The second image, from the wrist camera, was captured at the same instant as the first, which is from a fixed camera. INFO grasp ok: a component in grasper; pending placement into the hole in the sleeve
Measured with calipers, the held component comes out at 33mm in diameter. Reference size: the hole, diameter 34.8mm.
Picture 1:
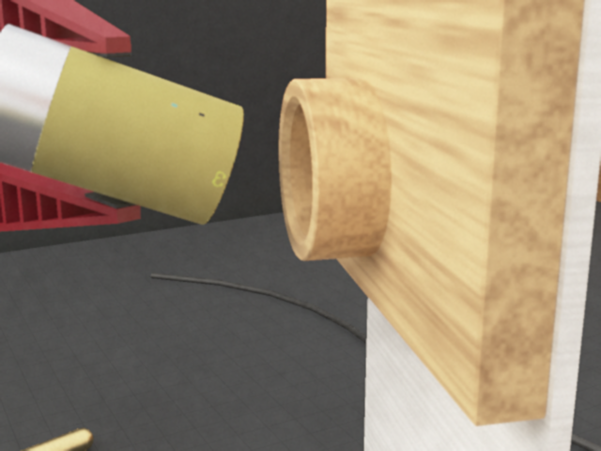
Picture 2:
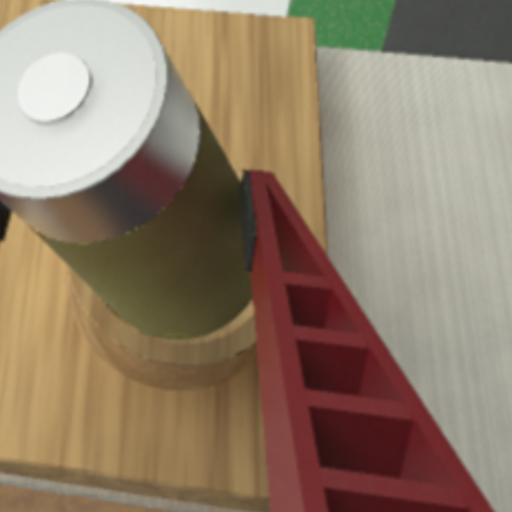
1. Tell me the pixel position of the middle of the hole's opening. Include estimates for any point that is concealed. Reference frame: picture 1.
(295, 170)
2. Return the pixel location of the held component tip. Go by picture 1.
(222, 166)
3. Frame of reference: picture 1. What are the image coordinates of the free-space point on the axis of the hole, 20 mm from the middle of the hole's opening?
(219, 174)
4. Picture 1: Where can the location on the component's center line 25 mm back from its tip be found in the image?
(130, 135)
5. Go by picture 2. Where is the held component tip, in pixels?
(179, 250)
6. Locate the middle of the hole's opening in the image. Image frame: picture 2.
(177, 248)
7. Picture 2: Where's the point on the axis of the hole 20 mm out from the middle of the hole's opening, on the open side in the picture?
(185, 208)
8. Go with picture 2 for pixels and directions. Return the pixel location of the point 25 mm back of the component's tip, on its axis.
(137, 195)
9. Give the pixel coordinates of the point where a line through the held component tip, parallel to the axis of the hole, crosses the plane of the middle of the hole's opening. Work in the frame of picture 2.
(173, 284)
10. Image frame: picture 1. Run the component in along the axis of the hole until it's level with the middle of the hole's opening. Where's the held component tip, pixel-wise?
(289, 162)
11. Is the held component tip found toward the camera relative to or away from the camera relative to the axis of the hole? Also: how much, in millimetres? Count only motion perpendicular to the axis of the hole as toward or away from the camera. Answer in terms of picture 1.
Away, 7.6 mm
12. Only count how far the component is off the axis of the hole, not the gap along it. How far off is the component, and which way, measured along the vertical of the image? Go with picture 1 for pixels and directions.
2.2 mm toward the top
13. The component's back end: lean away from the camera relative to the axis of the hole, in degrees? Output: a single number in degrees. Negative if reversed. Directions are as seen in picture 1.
-4
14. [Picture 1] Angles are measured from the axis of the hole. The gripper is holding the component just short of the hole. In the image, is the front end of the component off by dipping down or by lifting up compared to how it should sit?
down
